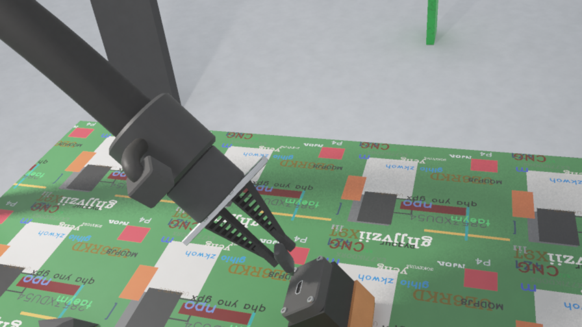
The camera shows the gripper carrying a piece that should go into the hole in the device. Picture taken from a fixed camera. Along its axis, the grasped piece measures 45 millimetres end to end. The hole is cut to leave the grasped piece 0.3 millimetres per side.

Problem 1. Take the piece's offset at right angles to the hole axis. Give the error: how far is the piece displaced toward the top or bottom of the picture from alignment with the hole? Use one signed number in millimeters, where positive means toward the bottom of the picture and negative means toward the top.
-8.2 mm
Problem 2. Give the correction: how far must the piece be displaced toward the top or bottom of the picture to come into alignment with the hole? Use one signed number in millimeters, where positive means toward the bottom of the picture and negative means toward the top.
+8.2 mm
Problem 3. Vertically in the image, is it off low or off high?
High
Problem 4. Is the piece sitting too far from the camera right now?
Yes
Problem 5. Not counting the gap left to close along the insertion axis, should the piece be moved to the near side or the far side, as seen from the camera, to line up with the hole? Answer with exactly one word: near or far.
near
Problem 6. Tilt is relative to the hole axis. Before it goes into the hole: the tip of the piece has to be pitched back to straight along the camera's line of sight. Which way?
Toward the lens
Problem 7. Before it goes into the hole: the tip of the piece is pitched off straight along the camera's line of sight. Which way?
Away from the lens
